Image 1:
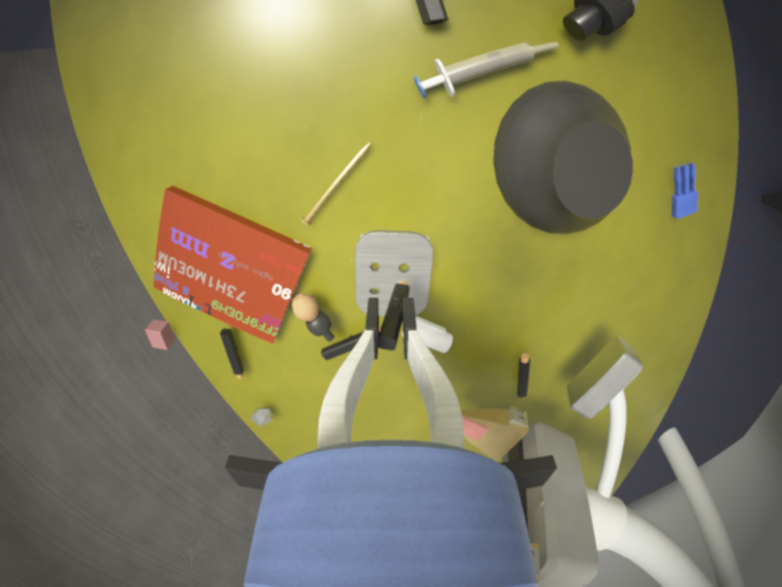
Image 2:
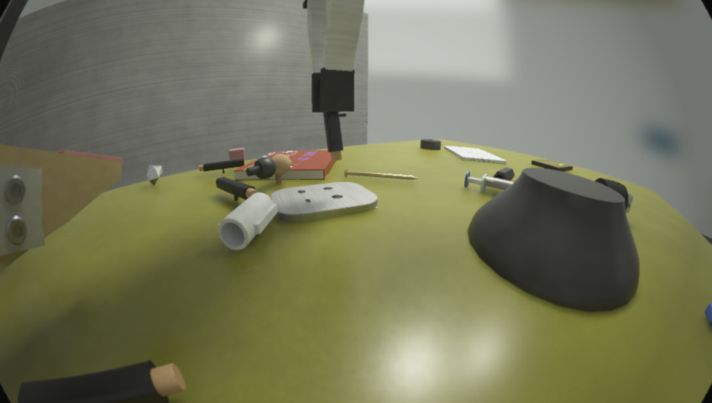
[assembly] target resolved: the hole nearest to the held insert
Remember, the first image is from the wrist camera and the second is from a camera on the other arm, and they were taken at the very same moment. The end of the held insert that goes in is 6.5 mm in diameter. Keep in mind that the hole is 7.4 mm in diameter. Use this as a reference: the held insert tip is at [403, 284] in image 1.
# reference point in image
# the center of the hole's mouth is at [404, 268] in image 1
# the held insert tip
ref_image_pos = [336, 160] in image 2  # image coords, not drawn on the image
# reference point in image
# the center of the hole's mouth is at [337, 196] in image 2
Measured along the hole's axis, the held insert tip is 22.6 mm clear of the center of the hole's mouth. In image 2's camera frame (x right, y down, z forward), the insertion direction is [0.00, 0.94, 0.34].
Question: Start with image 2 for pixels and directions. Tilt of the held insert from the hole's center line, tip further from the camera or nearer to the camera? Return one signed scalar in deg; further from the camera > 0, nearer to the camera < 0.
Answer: -9

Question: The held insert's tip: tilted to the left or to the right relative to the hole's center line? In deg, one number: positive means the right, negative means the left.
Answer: 7

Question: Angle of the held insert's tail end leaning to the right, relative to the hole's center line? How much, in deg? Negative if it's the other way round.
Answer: -7

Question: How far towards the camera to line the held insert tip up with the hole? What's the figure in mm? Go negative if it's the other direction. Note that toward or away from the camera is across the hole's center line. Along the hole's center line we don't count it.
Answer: 1.4

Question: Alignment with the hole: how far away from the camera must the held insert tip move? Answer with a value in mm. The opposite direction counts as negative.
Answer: -1.4

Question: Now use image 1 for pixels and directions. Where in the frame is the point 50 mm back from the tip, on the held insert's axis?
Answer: [387, 341]

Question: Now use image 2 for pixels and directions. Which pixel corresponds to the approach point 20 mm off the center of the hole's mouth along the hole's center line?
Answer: [336, 165]

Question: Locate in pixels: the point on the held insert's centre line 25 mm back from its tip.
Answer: [331, 119]

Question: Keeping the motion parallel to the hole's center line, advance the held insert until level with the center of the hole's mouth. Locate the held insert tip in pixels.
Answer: [337, 195]

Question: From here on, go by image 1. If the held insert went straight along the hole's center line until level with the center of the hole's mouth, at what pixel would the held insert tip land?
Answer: [402, 267]

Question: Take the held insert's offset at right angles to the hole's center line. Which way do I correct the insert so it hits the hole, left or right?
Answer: right

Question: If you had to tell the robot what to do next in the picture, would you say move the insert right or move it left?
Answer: I'd say move it right.
